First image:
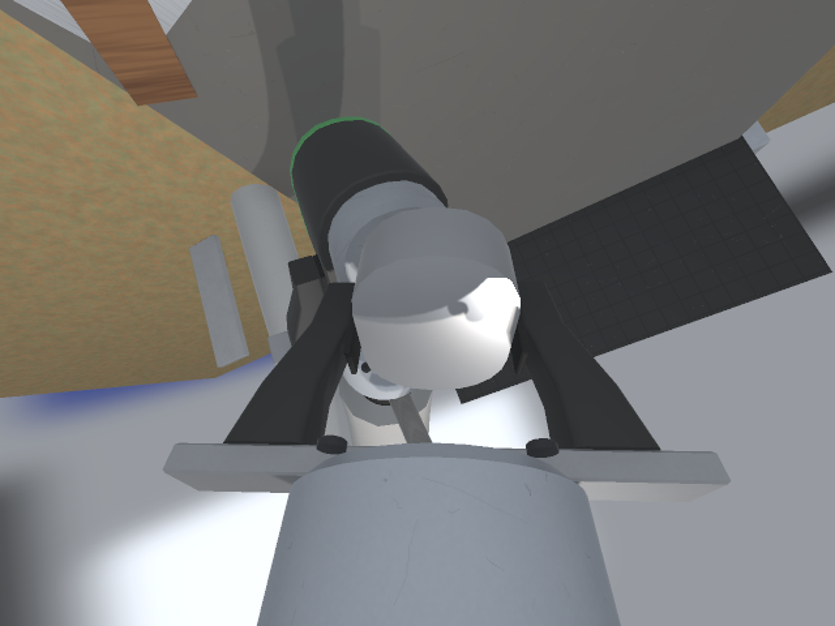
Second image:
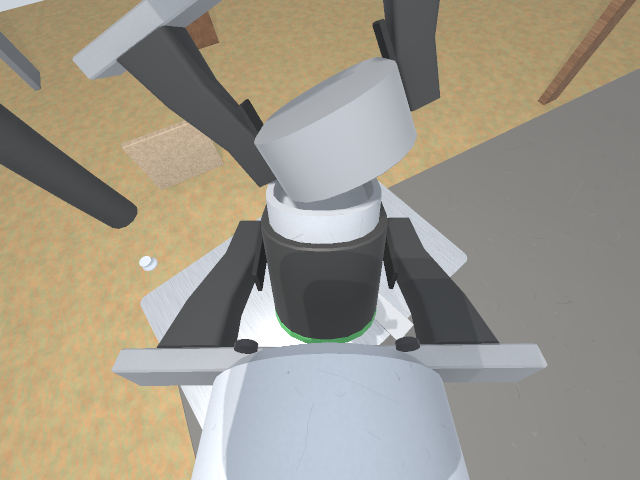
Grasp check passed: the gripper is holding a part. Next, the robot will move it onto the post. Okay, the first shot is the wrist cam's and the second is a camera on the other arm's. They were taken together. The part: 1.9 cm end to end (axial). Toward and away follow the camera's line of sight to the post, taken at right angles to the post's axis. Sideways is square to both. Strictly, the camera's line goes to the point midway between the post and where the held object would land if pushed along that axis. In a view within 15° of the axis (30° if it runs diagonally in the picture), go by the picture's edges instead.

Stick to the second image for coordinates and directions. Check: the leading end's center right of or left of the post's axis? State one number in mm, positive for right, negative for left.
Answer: 7.5
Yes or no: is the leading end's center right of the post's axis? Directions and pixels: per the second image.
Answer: Yes
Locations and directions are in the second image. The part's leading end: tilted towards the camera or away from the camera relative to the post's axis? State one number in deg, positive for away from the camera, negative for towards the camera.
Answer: 3
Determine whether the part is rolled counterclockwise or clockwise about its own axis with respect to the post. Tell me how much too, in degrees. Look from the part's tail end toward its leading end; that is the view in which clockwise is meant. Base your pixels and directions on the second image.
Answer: 0°
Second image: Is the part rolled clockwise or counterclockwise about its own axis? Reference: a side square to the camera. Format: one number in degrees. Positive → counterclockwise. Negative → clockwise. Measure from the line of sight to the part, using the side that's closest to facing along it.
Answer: -3
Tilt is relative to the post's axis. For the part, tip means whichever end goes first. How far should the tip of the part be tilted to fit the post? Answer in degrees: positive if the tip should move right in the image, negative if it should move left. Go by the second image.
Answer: -25°
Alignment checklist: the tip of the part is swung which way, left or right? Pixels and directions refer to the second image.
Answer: right
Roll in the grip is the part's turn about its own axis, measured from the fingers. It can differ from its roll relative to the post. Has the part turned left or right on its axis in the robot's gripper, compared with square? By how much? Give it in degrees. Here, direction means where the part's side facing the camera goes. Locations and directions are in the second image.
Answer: 0°
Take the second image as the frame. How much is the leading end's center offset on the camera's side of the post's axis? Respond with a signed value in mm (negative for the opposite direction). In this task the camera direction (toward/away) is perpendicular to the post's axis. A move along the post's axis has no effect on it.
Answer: 0.2
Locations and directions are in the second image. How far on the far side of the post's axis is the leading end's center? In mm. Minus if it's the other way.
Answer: -0.2
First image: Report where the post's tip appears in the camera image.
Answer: [401, 275]
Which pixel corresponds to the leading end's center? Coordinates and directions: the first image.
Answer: [435, 289]
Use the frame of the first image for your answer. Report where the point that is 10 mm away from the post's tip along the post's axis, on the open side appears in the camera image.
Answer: [413, 295]
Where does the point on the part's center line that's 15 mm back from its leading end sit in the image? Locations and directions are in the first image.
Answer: [435, 326]
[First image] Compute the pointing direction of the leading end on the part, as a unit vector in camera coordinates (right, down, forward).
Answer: [0.03, -0.75, 0.66]
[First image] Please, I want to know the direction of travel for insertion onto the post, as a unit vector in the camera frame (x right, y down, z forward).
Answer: [-0.40, -0.67, 0.63]
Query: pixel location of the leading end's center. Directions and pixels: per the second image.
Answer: [344, 150]
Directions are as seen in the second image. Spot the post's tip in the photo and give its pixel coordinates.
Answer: [323, 177]
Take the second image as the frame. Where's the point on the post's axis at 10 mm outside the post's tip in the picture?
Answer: [322, 150]
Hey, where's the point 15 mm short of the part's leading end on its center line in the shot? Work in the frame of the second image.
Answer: [325, 108]
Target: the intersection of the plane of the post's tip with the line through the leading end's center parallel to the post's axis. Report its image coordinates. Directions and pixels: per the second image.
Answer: [343, 178]
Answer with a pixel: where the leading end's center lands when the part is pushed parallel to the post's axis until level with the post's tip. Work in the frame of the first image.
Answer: [422, 270]
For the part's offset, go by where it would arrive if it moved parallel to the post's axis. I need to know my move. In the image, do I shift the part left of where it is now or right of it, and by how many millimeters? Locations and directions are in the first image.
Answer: Left of it, 6.8 mm
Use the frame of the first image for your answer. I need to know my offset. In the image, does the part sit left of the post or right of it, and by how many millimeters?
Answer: Right of it, 6.8 mm
